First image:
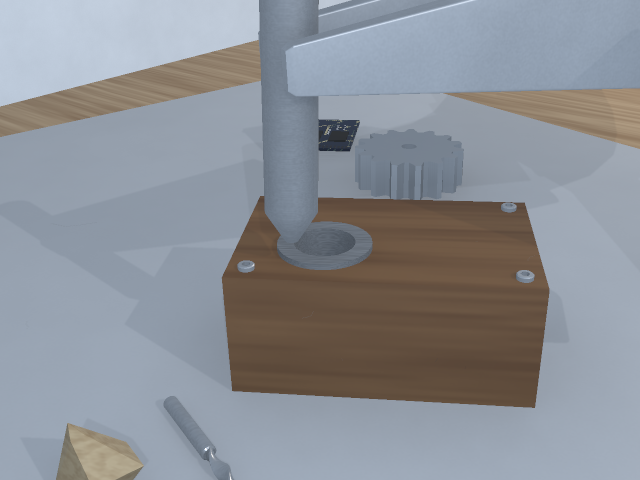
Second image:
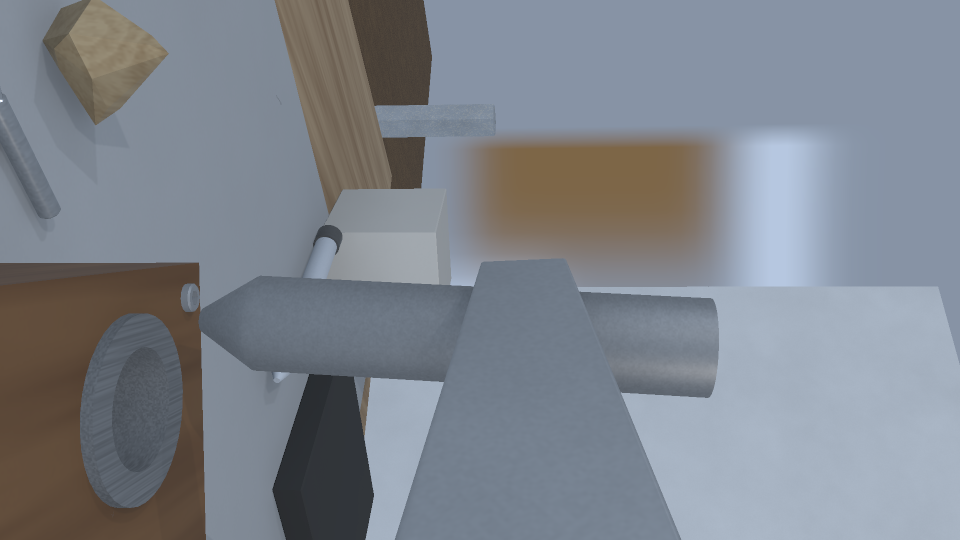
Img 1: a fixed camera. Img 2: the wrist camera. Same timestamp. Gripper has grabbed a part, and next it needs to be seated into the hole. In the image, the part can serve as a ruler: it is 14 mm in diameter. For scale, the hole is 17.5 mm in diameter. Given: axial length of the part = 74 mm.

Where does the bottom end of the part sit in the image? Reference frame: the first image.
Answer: (291, 240)
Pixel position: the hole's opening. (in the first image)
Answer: (324, 241)
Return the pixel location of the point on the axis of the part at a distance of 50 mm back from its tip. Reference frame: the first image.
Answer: (289, 50)
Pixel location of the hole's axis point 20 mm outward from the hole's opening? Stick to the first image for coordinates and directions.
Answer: (323, 175)
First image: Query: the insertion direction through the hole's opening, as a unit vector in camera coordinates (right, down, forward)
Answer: [0.02, 0.89, 0.45]
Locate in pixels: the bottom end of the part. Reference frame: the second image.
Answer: (203, 319)
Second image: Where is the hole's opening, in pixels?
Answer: (142, 408)
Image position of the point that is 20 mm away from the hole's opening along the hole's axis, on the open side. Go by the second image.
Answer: (281, 410)
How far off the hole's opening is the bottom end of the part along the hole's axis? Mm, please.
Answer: 6.1 mm
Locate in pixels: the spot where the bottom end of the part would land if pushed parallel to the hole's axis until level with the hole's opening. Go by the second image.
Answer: (163, 319)
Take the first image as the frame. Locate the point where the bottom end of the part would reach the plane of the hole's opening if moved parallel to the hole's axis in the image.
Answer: (292, 260)
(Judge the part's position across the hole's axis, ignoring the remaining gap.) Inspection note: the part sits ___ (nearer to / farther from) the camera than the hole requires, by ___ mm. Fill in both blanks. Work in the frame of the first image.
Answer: Nearer to, 10.6 mm
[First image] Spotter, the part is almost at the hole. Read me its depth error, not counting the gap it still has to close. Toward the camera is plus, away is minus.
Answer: +10.6 mm
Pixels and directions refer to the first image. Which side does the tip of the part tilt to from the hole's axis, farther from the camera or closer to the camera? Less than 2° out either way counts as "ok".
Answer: closer
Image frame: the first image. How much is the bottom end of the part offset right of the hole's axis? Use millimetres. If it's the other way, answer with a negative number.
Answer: -9.0
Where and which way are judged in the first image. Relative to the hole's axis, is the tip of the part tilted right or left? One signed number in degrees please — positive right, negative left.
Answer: -2
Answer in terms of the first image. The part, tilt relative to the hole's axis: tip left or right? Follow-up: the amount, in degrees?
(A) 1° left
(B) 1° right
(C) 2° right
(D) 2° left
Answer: D
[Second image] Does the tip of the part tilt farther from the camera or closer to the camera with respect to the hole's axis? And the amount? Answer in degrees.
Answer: farther, 1°
